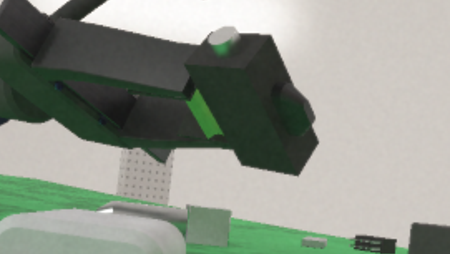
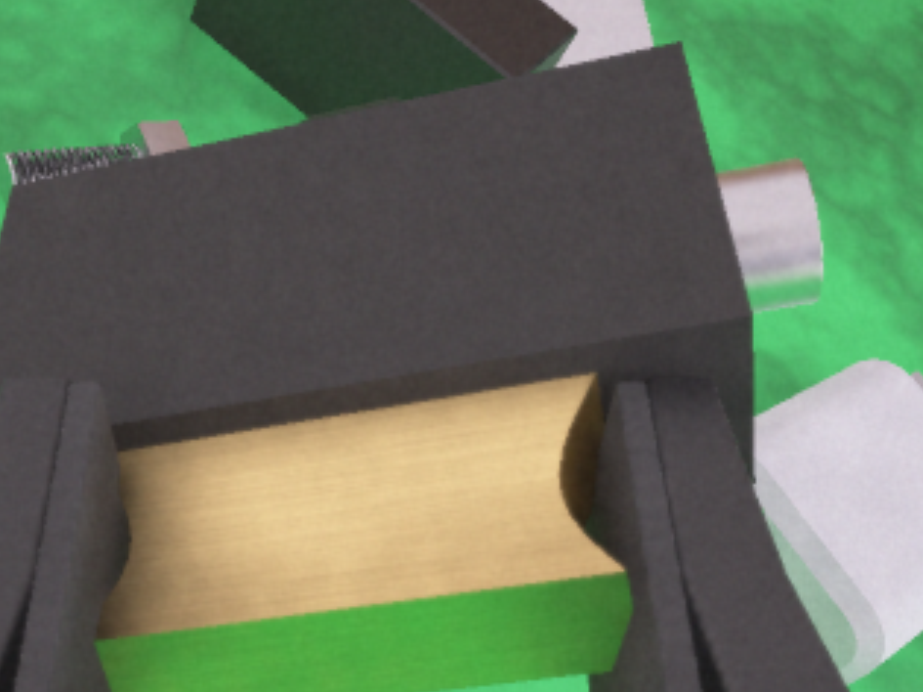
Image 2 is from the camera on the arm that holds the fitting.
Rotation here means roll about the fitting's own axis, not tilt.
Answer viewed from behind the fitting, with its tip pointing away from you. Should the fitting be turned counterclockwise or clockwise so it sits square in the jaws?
clockwise
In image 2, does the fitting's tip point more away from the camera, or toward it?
away
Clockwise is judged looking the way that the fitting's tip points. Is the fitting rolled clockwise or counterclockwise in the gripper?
counterclockwise
